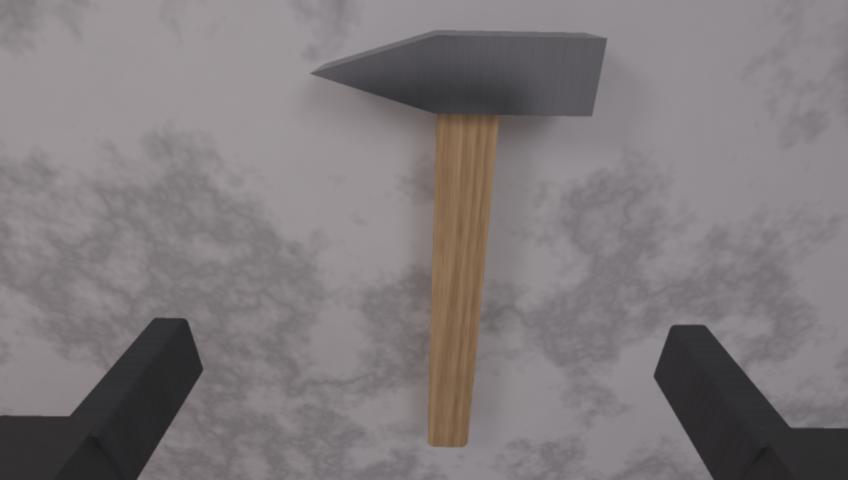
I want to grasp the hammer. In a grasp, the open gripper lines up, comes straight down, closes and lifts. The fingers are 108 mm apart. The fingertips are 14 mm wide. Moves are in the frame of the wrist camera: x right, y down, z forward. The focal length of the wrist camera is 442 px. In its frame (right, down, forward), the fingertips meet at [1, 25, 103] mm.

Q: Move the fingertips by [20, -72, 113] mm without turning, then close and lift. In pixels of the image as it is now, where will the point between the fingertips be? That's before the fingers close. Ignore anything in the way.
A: [466, 143]

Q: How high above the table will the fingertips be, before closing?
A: 8 mm

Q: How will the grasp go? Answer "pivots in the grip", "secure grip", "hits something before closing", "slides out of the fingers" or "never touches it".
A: secure grip

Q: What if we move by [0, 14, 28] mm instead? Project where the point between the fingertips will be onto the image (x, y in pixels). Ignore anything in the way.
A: [426, 373]

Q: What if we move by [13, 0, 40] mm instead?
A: [466, 317]

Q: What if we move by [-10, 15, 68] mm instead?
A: [401, 343]

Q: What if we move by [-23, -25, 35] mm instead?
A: [353, 241]

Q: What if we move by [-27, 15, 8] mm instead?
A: [321, 400]

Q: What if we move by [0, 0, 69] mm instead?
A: [427, 304]

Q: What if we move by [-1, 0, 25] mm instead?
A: [424, 327]
